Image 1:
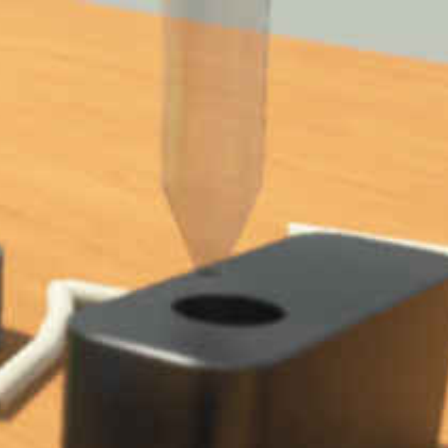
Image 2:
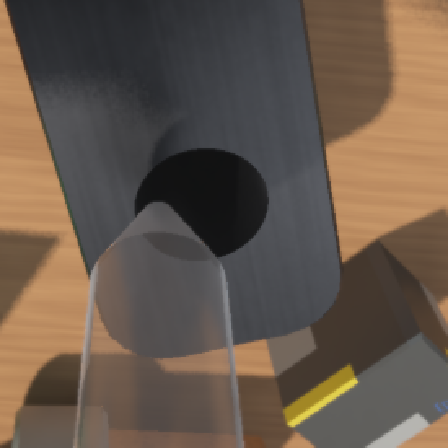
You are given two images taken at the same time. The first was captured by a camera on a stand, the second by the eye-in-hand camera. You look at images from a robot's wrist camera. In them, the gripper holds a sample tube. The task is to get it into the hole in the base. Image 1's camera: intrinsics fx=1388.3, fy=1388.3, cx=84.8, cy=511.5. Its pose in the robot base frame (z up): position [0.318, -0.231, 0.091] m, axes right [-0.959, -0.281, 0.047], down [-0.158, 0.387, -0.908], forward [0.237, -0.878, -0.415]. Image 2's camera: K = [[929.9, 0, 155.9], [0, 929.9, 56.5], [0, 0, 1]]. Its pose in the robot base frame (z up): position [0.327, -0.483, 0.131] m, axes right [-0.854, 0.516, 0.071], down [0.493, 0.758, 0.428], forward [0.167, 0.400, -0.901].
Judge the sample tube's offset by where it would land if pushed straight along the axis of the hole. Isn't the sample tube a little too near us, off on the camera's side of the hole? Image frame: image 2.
Yes
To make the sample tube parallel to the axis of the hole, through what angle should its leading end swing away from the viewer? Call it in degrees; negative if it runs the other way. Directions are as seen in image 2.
0
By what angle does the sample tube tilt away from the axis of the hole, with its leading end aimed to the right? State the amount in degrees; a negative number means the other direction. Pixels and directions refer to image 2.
4
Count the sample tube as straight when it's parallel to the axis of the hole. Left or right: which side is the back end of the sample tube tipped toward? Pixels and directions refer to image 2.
Left
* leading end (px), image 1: (209, 273)
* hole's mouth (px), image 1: (228, 309)
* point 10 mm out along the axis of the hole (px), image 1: (234, 240)
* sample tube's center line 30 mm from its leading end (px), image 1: (214, 55)
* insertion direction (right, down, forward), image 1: [-0.05, 0.91, 0.42]
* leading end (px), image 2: (158, 214)
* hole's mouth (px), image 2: (201, 206)
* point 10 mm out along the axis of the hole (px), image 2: (211, 257)
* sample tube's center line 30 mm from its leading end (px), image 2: (158, 416)
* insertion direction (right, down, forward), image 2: [-0.07, -0.43, 0.90]
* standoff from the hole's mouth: 3.8 mm
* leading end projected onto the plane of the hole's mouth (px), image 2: (155, 196)
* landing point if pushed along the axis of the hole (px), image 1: (207, 298)
